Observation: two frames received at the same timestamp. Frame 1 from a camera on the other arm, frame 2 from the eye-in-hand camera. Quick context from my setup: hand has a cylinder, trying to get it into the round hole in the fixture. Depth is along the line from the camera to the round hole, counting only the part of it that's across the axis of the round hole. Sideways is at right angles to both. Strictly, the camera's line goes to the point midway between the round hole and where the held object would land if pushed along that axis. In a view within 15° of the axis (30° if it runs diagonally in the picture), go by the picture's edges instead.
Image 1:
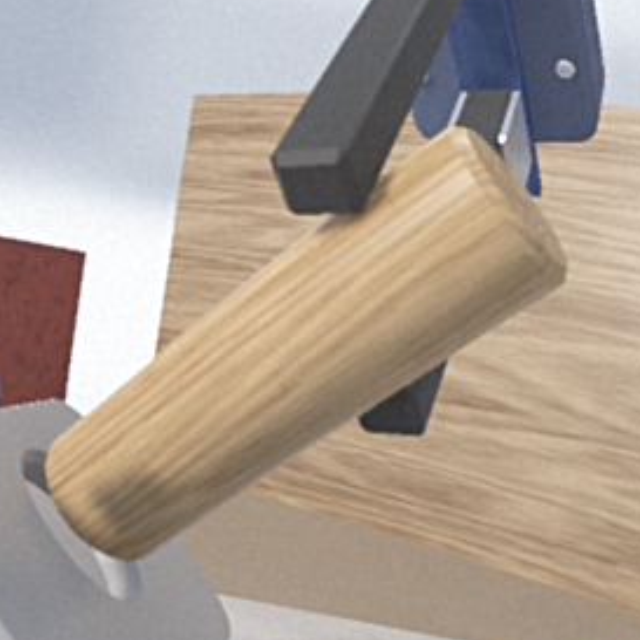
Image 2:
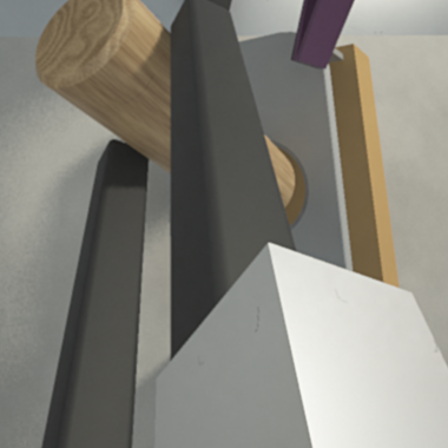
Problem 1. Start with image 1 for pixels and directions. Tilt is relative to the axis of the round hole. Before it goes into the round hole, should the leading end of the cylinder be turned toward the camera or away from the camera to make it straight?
toward

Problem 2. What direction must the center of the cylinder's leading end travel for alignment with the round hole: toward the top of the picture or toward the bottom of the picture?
Down

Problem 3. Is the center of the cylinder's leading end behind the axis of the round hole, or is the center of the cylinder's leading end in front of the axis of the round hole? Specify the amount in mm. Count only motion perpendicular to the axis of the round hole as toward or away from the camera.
In front, 0.5 mm

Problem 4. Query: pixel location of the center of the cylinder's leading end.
[100, 499]

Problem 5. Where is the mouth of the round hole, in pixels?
[84, 523]

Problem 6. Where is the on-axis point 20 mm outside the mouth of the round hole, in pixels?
[158, 469]

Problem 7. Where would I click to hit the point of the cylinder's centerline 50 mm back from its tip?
[273, 369]

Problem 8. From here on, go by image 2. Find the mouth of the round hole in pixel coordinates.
[260, 188]

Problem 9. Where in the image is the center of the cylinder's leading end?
[258, 187]

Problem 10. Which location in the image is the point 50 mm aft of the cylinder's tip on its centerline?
[193, 129]

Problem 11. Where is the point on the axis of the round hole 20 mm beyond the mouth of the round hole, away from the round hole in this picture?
[238, 189]

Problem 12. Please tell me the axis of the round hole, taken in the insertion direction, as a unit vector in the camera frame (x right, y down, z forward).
[0.51, 0.14, 0.85]

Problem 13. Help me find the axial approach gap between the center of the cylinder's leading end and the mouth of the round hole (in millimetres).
6.2 mm

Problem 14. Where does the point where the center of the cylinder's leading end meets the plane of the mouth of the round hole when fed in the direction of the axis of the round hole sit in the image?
[265, 186]

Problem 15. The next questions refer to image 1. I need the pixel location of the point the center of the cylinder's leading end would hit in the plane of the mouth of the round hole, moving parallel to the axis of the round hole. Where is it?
[77, 516]
